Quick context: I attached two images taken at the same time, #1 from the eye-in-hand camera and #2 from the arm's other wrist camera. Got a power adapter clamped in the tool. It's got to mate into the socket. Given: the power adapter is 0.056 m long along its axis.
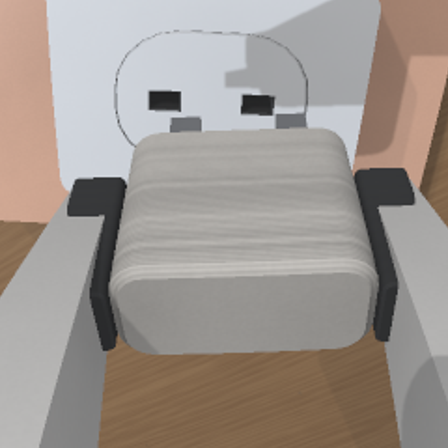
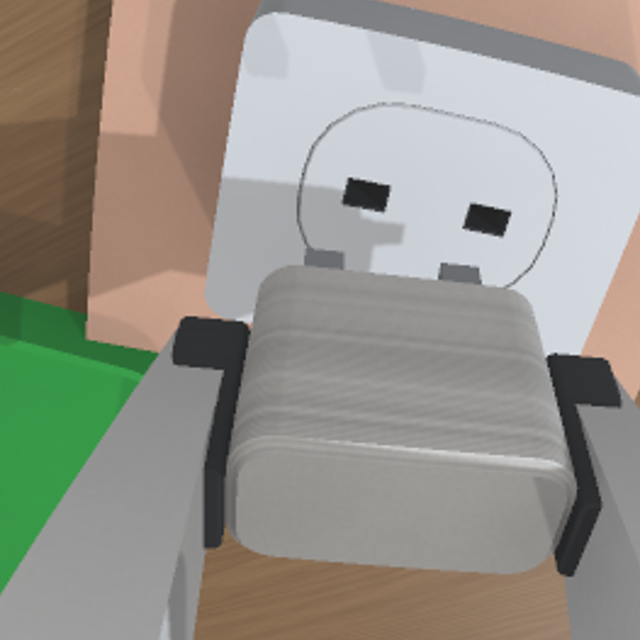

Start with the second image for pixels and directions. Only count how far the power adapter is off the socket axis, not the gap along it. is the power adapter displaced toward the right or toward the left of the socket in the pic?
toward the left
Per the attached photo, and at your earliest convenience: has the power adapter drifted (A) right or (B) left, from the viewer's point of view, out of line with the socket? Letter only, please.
B
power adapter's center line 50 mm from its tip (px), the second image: (398, 481)
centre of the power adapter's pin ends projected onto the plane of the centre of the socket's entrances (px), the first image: (237, 88)
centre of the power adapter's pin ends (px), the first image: (238, 122)
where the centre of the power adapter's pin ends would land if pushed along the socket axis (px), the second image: (389, 222)
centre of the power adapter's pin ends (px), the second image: (391, 266)
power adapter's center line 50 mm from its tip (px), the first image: (243, 287)
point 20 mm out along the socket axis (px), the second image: (434, 265)
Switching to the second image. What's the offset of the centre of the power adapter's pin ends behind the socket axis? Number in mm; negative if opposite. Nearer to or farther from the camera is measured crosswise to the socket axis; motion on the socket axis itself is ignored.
+2
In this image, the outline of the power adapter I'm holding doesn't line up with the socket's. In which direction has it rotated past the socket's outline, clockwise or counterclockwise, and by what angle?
Counterclockwise, 5°.
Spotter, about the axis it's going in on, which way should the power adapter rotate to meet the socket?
Clockwise
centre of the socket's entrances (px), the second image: (427, 207)
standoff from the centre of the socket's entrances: 15 mm
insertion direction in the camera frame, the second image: [-0.01, -0.59, 0.81]
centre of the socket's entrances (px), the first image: (211, 102)
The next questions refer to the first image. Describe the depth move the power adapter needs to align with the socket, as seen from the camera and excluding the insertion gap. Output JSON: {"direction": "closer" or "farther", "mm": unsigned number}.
{"direction": "farther", "mm": 4}
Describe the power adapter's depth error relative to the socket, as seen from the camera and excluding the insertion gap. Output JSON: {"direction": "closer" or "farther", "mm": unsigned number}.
{"direction": "closer", "mm": 4}
